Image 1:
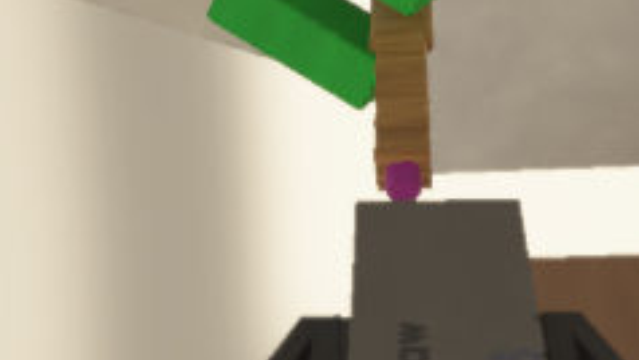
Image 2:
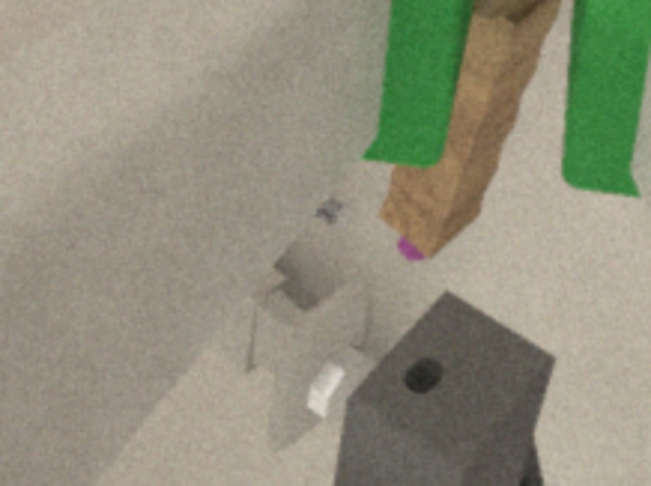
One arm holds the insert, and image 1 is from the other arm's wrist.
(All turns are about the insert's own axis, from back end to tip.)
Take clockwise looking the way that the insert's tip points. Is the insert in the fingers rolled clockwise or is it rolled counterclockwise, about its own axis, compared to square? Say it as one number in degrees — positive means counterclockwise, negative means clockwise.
-31.2

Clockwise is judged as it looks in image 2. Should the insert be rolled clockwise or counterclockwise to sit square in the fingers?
Counterclockwise

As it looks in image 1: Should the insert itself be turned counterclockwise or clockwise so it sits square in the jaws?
Clockwise

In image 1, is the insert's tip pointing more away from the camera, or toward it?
Toward

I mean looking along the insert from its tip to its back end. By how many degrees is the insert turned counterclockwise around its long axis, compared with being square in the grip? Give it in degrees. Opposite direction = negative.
31.2

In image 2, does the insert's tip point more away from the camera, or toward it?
Away
